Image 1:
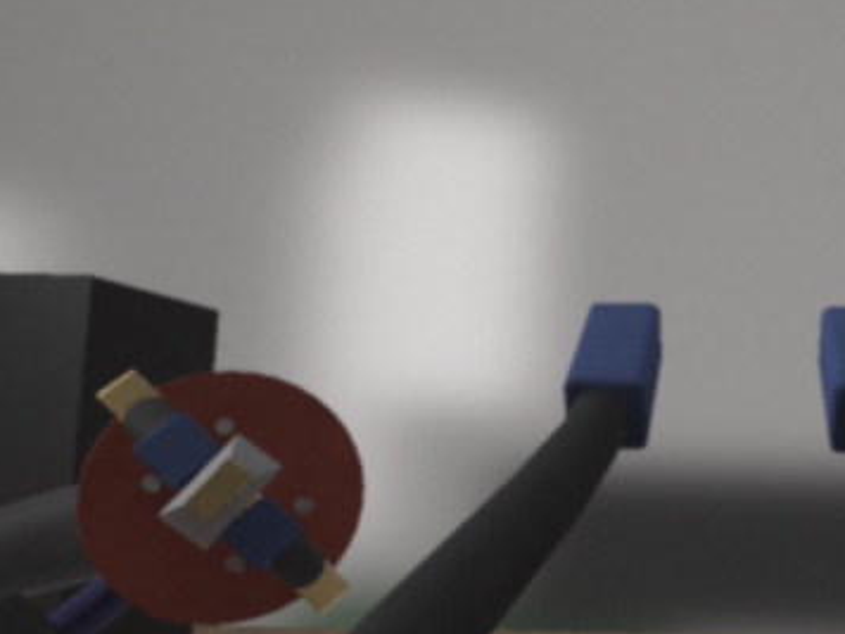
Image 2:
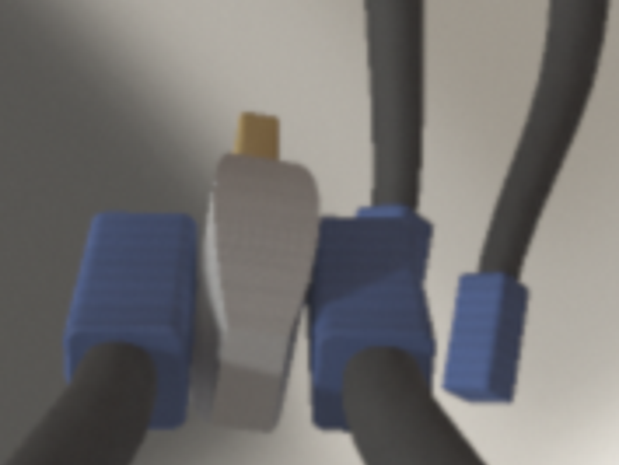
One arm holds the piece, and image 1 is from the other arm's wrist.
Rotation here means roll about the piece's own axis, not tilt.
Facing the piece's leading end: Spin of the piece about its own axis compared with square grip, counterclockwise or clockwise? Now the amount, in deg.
8 degrees counterclockwise
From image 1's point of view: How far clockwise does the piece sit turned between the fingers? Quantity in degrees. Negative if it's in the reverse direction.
-8
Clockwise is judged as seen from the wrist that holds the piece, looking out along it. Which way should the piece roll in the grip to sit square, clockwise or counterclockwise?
counterclockwise
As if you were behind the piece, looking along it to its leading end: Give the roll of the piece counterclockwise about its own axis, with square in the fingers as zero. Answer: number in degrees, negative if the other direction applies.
-8
